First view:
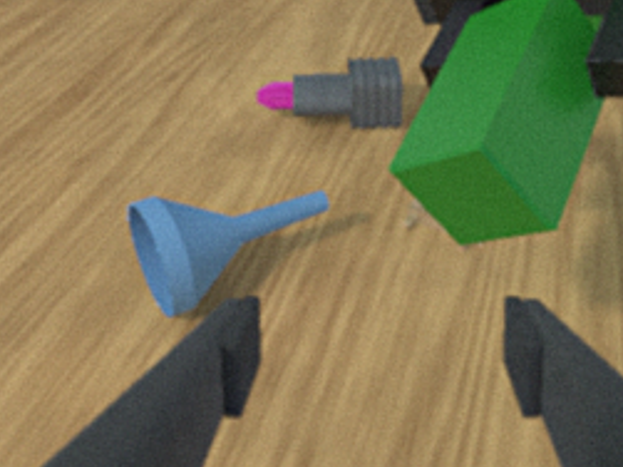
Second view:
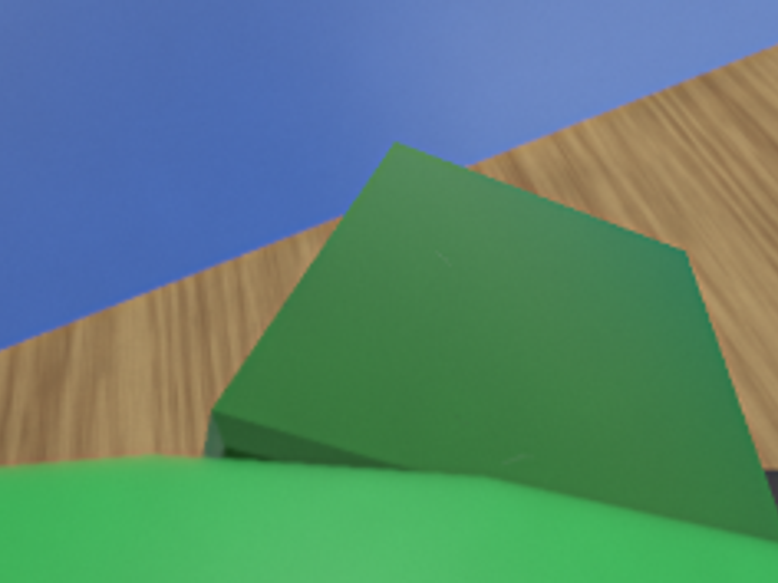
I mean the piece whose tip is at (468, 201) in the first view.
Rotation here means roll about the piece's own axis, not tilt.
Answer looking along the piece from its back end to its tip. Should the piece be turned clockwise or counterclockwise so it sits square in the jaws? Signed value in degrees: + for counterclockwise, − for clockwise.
+19.9

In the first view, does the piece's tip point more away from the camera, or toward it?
toward
